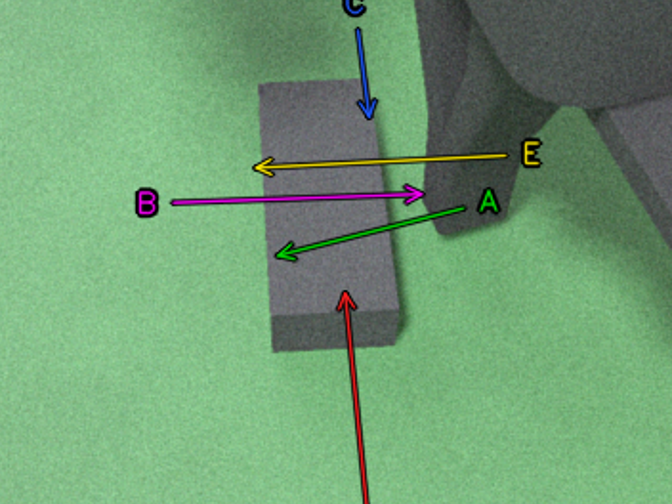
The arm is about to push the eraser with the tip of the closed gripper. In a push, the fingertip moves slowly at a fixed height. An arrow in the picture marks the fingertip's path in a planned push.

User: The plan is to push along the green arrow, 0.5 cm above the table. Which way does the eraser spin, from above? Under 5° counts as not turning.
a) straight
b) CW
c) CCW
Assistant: b
